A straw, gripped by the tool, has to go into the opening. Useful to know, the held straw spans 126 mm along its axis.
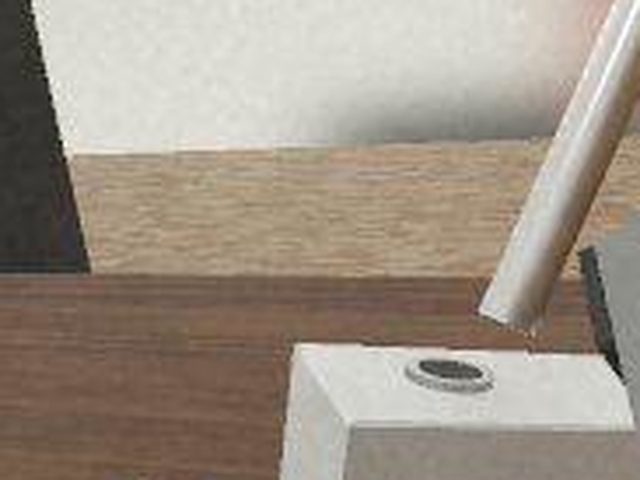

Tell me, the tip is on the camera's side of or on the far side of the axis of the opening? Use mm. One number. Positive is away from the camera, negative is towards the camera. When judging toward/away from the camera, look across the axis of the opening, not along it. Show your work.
Tip at (505, 324), opening at (450, 369)
Gap along the axis ≈ 7.2 mm
Pushed straight in, it lands at (497, 372)
Its miss has a component of 4.3 px away from the camera
Scale that way ≈ 1.99 px/mm
Offset = 4.3 / 1.99 = 2.2 mm
So: 2.2
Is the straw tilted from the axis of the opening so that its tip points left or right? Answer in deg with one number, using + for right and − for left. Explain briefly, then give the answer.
Tip at (505, 324)
30 mm back along its center line: (593, 125)
If it were straight, that would be at (541, 106)
The difference has a component of 57.1 px right
At about 7.36 px/mm, that's 57.1 / 7.36 = 7.8 mm
Its tail end leans asin(7.8 / 30) = 15° that way, so its tip points left
So: -15
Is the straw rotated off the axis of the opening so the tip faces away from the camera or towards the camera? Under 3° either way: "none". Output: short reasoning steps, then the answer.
If it were straight, the straw would be seen about 76° from end-on
It's seen about 91° from end-on
Its tail end leans 91 - 76 = 15° away from the camera, so its tip points towards the camera
So: Towards
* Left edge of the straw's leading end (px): (477, 311)
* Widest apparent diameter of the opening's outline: 67 px
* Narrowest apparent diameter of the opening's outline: 19 px
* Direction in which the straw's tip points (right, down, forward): [-0.40, 0.91, 0.08]
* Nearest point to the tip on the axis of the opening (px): (457, 320)
